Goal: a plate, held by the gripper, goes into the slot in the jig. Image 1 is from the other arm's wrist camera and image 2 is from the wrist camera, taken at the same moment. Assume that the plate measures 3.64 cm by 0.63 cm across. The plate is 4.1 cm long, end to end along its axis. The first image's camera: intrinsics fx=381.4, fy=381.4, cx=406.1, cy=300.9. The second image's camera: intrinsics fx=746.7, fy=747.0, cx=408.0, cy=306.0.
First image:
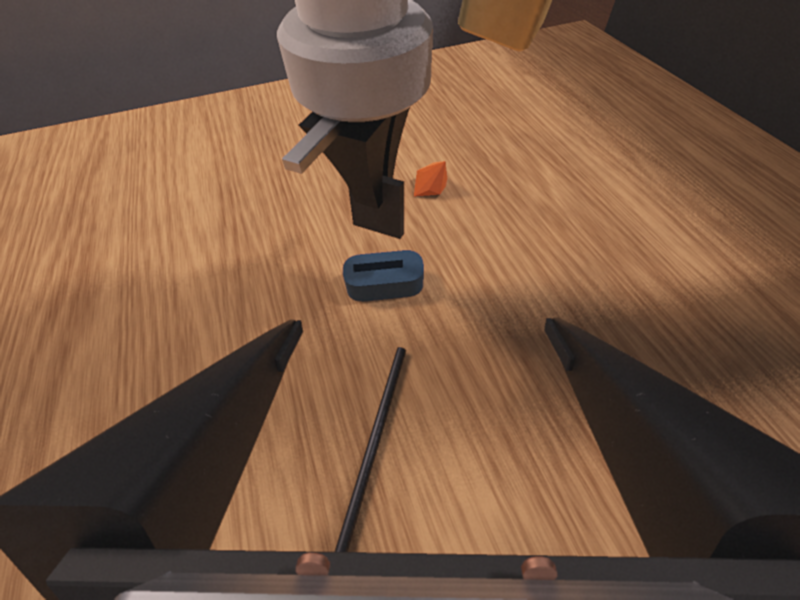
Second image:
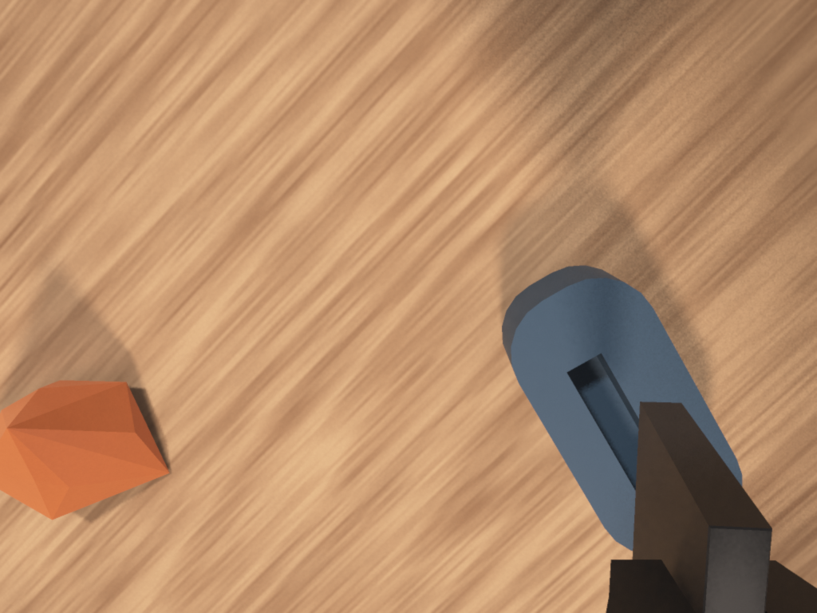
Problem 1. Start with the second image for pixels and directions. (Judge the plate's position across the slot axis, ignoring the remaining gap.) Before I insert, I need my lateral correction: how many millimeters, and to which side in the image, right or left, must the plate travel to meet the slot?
4.6 mm, right

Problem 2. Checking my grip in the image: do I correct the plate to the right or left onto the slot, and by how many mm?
Right, 4.6 mm

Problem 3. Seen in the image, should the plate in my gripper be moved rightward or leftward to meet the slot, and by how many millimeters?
Rightward, 4.6 mm

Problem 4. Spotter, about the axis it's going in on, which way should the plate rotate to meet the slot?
Counterclockwise

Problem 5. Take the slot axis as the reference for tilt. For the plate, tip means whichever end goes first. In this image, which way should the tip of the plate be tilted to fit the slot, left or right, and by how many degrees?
Left, 5 degrees

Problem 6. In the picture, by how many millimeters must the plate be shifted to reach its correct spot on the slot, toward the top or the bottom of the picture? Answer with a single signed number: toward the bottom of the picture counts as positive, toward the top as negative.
+0.8 mm

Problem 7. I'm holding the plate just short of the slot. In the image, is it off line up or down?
up
